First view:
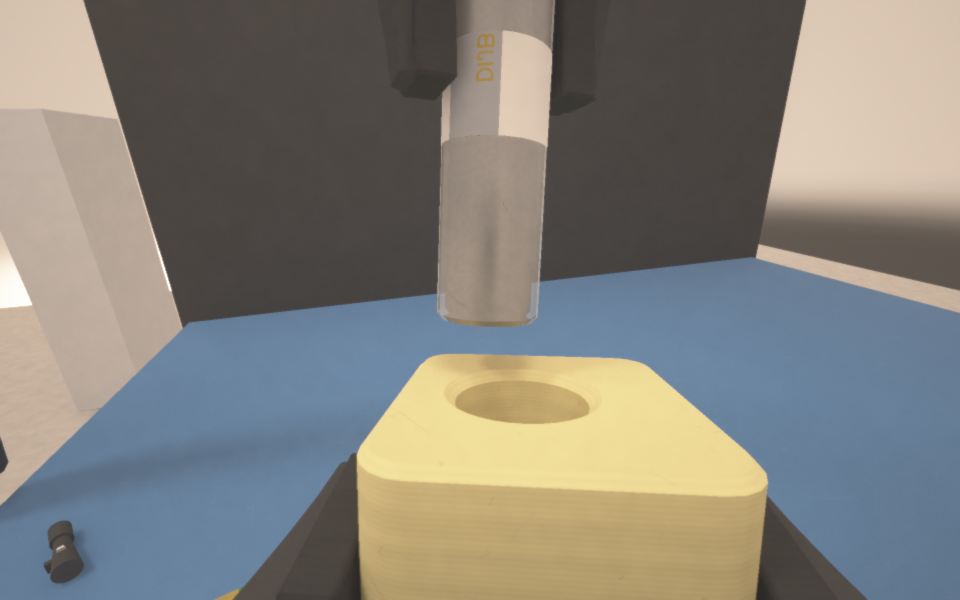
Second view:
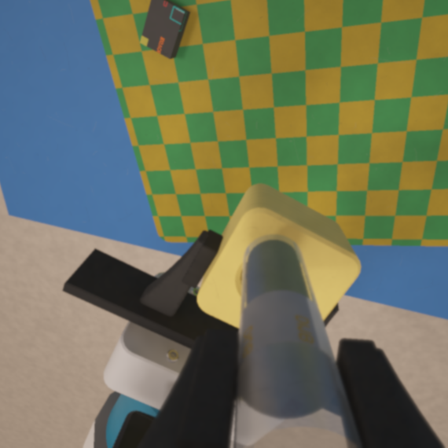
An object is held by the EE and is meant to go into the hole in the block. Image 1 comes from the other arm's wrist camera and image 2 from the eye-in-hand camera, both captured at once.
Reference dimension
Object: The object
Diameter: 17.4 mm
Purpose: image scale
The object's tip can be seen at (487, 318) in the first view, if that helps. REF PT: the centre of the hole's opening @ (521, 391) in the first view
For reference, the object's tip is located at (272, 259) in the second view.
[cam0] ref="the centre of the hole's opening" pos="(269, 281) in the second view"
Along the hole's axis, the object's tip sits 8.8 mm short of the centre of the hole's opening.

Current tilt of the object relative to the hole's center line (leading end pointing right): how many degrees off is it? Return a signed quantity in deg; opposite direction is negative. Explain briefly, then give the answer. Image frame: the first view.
Leading end at (487, 318)
30 mm back along its center line: (494, 139)
If it were straight, that would be at (489, 138)
The difference has a component of 4.9 px right
At about 6.06 px/mm, that's 4.9 / 6.06 = 0.8 mm
Its rear end leans asin(0.8 / 30) = 2° that way, so its leading end points left
So: -2
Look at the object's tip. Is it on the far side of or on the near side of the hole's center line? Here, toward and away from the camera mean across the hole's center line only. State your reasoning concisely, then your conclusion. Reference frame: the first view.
The first view: leading end at (487, 318), hole at (521, 391)
The second view: leading end at (272, 259), hole at (269, 281)
Let g be the gap along the axis, d the offset away from the first view's camera, and s the offset to the right in the first view
s ≈ -5.7 mm
In the first view it looks 12.1 mm out along the axis: 0.94 g + 0.34 d + 0.02 s = 12.1
In the second view it looks -6.2 mm out along the axis: 0.54 g - 0.72 d + 0.44 s = -6.2
Solving: g = 8.8 mm, d = 11.7 mm
So: Far side
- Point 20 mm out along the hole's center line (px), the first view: (524, 255)
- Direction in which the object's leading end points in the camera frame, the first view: [-0.04, 0.99, 0.12]
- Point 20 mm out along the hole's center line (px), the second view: (271, 321)
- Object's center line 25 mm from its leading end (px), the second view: (279, 315)
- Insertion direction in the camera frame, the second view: [0.05, -0.35, 0.94]
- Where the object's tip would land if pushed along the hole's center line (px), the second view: (271, 246)
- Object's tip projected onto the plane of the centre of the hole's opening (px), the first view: (486, 367)
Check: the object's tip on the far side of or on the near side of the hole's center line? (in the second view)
Near side
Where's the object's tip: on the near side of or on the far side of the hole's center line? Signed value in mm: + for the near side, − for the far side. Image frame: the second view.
12.9
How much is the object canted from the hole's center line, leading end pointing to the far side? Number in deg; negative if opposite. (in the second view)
0
